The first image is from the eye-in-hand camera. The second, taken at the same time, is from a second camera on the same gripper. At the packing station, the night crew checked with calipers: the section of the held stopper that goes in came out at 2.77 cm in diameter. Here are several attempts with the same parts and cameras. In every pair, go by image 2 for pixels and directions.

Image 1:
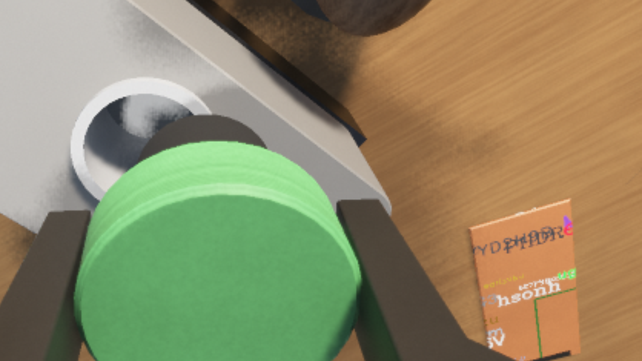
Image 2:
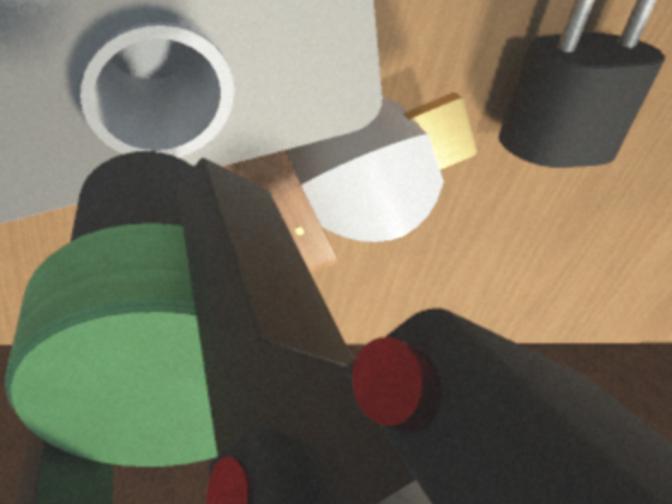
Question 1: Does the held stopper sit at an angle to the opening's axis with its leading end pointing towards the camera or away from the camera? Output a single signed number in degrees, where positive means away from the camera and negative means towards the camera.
-1.2
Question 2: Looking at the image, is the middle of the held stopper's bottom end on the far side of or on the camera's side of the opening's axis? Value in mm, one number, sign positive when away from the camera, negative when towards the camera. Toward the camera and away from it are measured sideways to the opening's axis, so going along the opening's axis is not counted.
12.5
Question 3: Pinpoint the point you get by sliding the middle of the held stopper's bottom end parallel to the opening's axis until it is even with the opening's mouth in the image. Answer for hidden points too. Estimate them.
(143, 146)

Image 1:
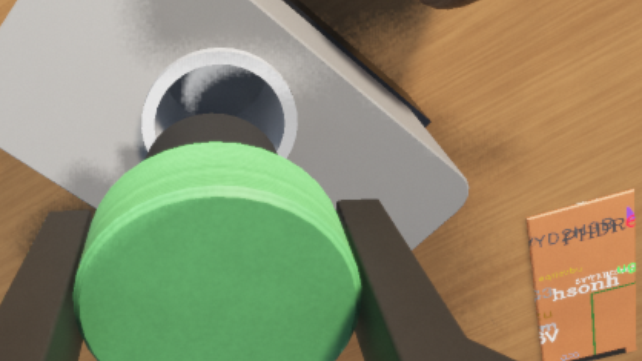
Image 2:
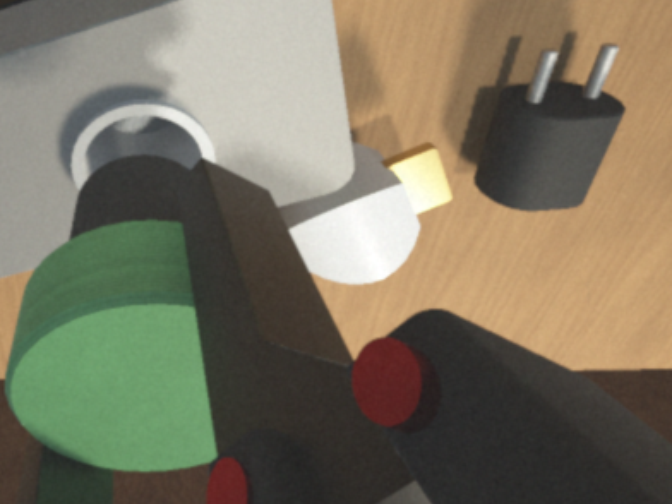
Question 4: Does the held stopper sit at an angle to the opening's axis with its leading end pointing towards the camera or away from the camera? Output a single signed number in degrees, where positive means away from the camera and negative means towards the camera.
0.0
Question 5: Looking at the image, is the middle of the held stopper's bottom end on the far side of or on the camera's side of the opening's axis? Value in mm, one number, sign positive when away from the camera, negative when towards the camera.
-2.9
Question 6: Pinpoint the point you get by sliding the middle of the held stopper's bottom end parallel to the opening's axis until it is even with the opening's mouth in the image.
(139, 157)

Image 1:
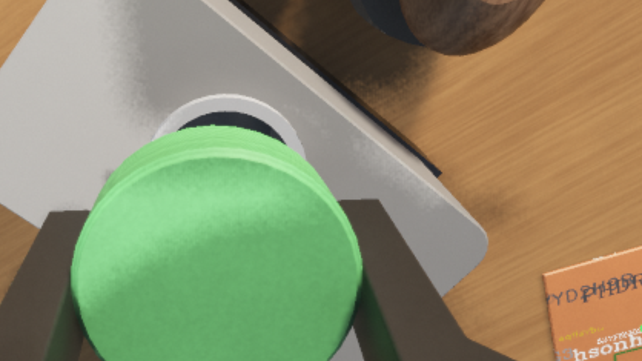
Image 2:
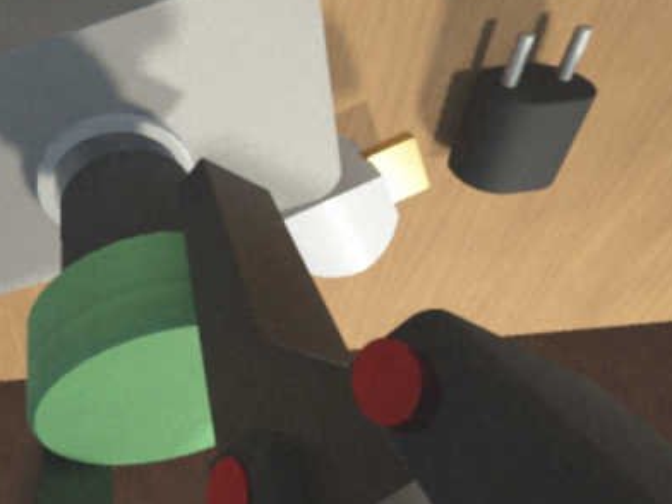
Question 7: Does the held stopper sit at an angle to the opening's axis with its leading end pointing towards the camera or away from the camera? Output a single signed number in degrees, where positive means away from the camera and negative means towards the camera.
-3.6
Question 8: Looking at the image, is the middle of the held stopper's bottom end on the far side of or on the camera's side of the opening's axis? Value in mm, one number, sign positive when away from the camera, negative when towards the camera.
-2.7
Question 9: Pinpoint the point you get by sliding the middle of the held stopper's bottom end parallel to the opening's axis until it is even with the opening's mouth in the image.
(124, 174)
